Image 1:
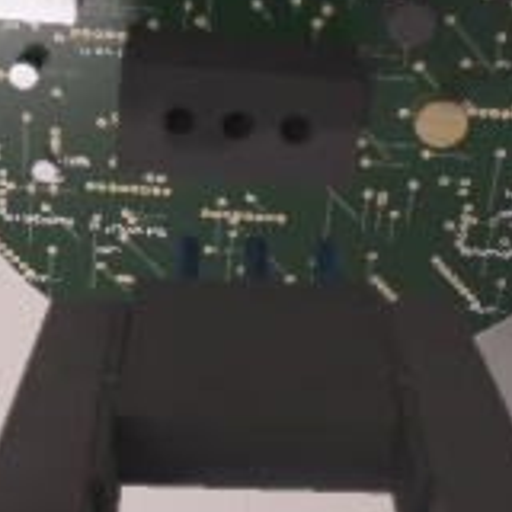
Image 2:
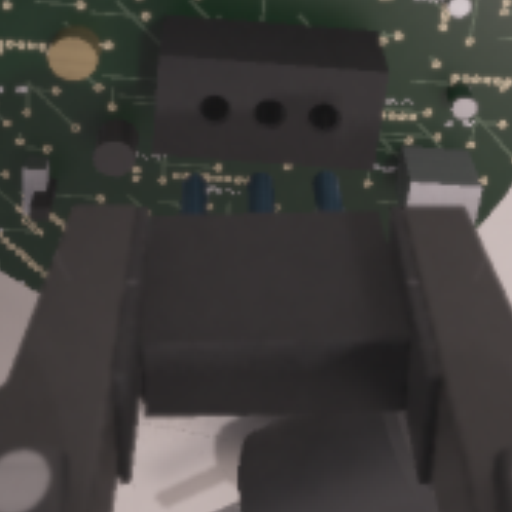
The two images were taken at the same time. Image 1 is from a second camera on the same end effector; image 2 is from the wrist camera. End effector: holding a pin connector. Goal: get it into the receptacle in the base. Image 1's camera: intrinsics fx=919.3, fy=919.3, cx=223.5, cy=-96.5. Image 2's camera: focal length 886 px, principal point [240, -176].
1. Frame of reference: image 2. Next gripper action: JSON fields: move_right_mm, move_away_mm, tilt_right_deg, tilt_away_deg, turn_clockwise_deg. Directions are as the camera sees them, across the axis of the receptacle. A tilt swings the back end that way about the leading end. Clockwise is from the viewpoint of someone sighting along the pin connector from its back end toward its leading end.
{"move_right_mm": 1.5, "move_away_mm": 4.2, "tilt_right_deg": -2, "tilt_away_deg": 1, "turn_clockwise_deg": 5}
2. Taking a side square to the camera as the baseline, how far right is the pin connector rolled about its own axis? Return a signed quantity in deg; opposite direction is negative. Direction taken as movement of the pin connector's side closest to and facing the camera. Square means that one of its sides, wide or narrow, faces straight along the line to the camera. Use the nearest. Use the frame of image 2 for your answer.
+4
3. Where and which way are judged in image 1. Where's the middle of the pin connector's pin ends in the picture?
[255, 247]
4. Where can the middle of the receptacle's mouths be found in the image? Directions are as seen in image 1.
[238, 127]
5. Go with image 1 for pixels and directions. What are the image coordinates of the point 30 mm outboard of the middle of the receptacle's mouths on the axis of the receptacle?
[242, 282]
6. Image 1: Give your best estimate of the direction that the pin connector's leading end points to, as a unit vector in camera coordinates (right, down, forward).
[0.03, -0.33, 0.94]
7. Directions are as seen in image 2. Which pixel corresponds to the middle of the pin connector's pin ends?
[260, 182]
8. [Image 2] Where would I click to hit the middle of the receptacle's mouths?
[268, 114]
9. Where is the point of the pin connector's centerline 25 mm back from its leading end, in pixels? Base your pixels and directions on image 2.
[273, 359]
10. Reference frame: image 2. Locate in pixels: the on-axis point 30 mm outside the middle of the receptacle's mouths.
[276, 279]
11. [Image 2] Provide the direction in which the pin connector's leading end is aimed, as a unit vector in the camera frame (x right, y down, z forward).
[-0.03, -0.29, 0.96]
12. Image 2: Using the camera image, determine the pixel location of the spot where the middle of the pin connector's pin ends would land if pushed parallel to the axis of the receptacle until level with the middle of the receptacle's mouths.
[257, 89]
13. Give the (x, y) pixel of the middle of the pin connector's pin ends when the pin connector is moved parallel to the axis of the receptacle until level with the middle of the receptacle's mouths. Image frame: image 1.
[250, 153]
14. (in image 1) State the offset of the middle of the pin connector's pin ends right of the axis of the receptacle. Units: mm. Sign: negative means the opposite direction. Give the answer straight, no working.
+1.5
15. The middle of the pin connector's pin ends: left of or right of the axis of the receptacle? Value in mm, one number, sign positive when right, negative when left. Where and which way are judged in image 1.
+1.5
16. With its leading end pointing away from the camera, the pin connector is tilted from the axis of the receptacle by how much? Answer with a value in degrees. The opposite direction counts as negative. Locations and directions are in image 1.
-1
